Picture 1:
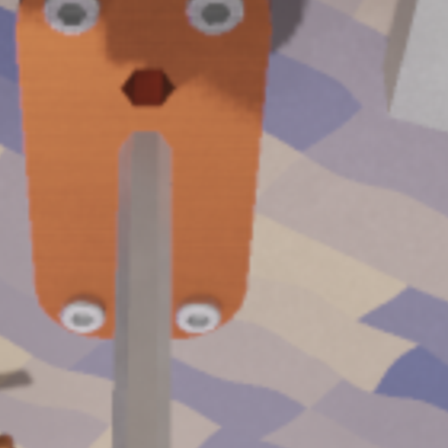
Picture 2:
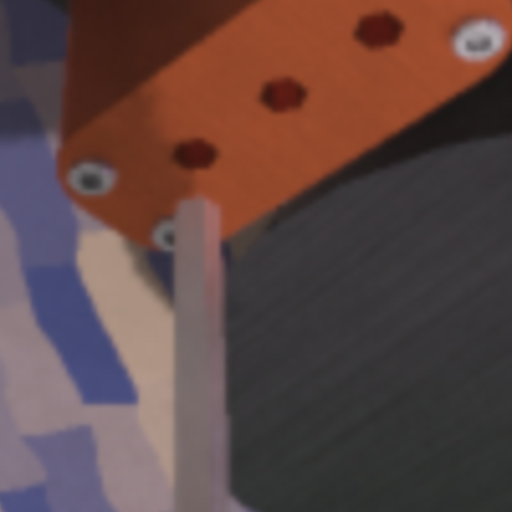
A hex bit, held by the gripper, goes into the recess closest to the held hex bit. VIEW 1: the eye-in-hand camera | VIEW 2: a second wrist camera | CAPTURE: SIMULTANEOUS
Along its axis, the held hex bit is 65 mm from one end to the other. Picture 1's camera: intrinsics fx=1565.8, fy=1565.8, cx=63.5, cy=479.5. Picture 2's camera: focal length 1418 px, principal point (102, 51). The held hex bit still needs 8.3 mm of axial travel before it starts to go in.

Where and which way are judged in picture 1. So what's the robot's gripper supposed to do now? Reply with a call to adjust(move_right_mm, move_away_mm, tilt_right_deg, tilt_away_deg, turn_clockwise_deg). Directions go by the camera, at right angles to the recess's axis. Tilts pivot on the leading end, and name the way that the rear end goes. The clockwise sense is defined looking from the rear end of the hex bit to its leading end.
adjust(0.2, 0.0, 0, 0, 0)
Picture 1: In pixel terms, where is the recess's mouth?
(147, 88)
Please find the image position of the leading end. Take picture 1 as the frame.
(145, 146)
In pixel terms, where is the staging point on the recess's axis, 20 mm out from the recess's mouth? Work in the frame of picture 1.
(146, 235)
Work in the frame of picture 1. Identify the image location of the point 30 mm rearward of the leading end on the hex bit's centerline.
(142, 391)
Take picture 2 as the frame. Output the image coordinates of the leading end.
(197, 210)
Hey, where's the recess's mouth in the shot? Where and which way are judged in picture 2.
(194, 154)
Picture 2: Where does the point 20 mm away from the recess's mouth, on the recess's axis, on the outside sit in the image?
(197, 294)
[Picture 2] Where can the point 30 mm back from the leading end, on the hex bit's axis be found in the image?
(201, 451)
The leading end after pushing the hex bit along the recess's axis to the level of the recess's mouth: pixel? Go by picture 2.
(196, 155)
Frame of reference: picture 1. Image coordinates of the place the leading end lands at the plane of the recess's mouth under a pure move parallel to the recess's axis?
(146, 88)
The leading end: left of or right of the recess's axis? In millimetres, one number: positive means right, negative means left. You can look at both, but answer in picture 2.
0.1
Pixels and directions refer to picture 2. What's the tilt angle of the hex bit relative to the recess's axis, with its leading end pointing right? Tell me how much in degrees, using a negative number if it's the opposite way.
0
